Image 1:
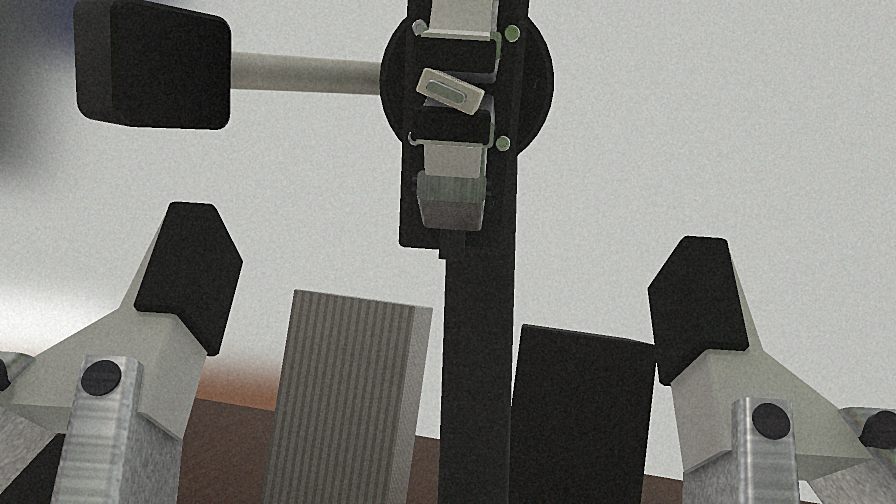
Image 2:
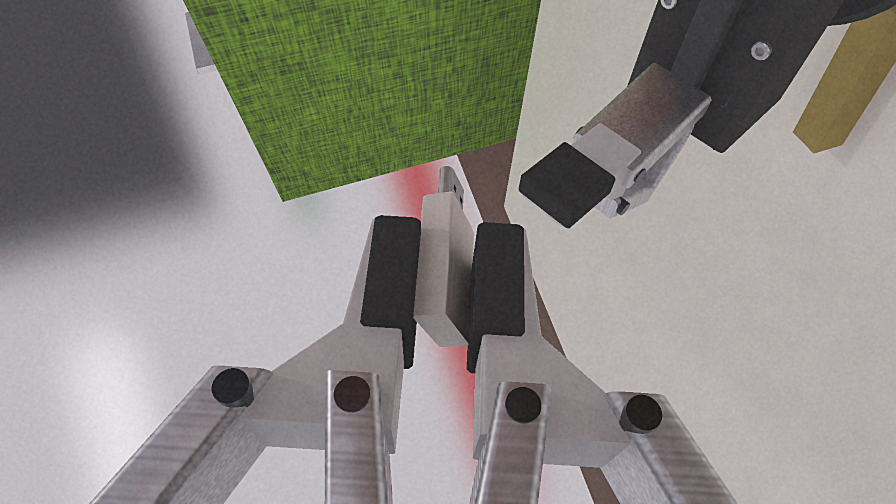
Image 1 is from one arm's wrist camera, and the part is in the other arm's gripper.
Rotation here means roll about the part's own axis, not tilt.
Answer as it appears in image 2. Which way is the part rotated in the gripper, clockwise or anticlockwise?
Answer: Anticlockwise
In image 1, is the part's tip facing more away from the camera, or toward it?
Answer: Toward
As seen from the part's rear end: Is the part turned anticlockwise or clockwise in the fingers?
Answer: Anticlockwise
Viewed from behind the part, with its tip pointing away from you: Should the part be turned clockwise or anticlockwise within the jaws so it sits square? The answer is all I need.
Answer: Clockwise
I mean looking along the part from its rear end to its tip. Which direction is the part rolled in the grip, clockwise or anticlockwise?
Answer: Anticlockwise
